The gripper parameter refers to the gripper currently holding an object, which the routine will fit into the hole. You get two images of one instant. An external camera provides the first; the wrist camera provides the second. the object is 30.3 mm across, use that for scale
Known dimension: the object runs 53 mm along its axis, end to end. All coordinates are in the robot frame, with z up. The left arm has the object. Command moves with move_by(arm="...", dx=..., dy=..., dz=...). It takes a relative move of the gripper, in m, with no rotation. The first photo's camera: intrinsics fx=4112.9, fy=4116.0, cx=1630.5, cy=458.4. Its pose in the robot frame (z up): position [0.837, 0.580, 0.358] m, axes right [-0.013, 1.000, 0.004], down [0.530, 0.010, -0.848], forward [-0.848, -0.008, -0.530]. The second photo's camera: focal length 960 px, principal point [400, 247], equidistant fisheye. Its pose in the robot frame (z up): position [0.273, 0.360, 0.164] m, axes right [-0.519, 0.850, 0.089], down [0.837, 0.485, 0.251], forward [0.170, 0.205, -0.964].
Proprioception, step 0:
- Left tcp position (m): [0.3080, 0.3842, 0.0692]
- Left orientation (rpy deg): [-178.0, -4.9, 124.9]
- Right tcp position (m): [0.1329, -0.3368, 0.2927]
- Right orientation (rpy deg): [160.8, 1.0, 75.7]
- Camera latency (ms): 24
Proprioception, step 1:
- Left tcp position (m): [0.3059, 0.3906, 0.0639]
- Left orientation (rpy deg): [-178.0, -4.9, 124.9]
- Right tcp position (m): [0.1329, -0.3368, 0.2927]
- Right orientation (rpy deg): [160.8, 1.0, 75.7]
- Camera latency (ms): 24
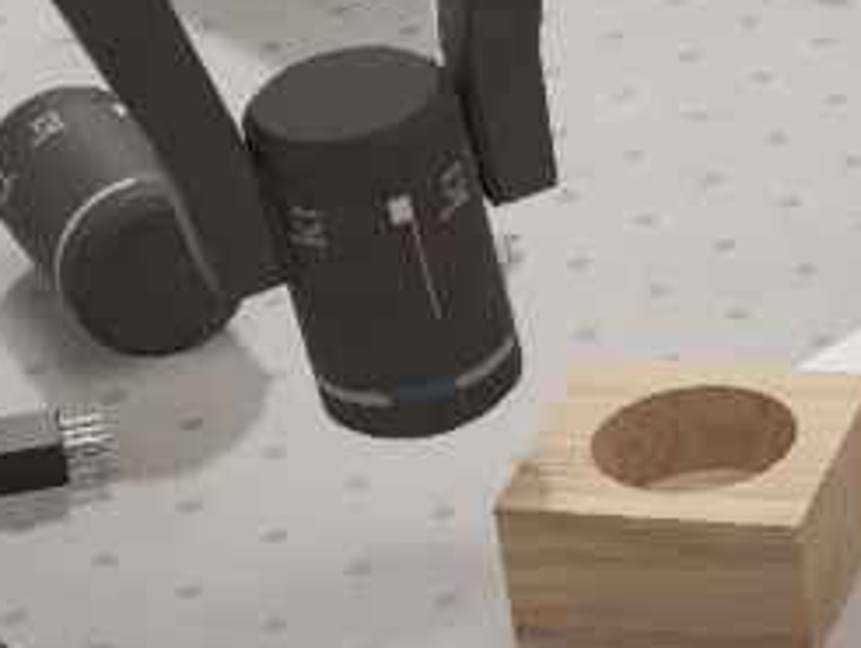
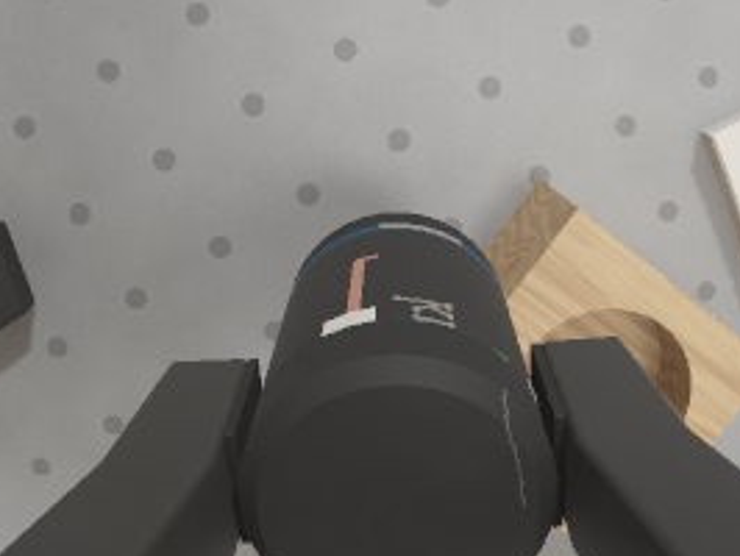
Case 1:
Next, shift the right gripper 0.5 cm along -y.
move_by(arm="right", dx=0.0000, dy=-0.0050, dz=0.0000)
